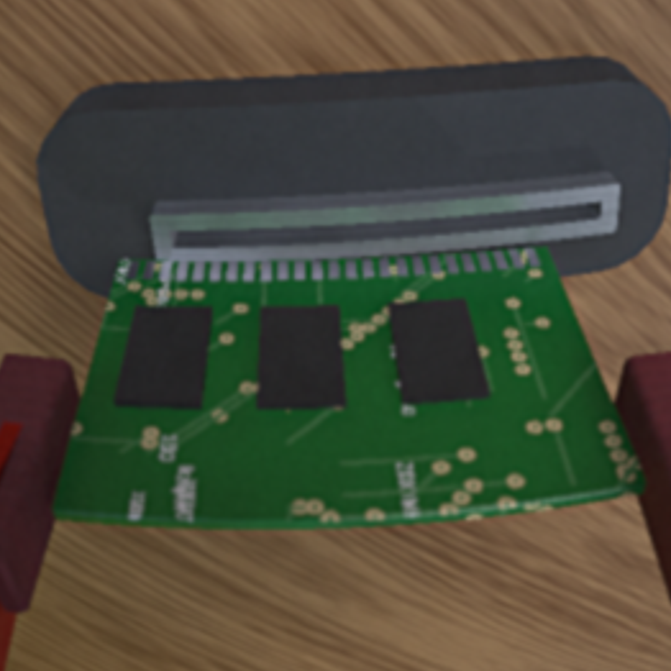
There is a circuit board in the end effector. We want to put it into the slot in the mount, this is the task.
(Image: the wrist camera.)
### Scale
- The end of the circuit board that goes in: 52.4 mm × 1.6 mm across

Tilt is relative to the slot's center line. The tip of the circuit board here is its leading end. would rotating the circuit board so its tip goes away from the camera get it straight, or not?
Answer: yes

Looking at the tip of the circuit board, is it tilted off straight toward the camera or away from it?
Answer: Toward

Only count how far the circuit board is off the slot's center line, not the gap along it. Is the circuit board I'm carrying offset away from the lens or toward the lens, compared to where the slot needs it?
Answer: It's offset away from the lens.

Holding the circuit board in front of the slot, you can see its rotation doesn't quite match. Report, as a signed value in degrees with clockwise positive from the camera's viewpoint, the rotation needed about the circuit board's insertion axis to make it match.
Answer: -2 degrees

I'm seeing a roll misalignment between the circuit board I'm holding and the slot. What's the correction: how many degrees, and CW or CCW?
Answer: 2° CCW

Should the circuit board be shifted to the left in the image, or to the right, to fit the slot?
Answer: It should be shifted to the right.

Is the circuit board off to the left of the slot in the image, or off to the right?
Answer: It's off to the left.
